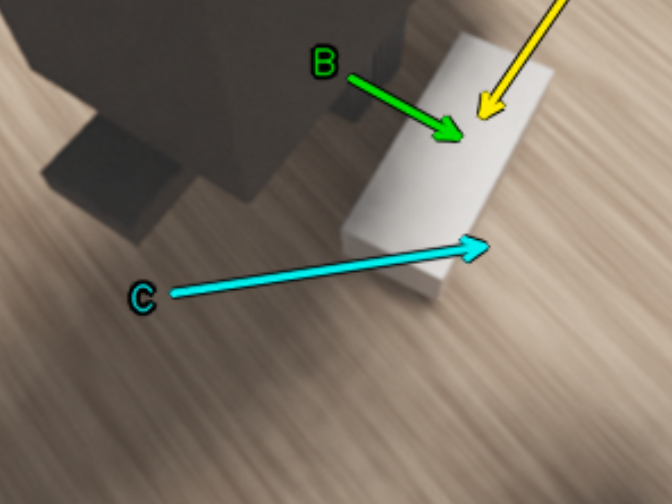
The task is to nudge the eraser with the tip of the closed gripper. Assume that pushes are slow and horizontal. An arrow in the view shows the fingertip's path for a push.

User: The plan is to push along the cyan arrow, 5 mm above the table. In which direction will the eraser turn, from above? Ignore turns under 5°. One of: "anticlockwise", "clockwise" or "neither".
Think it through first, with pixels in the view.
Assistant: The push goes from (173, 293) to (483, 246).
In the view, it goes mostly right.
The center of mass is at (450, 160).
The push's line passes below the center of mass.
Pushing right, below the center of mass, turns it counterclockwise.
Answer: anticlockwise
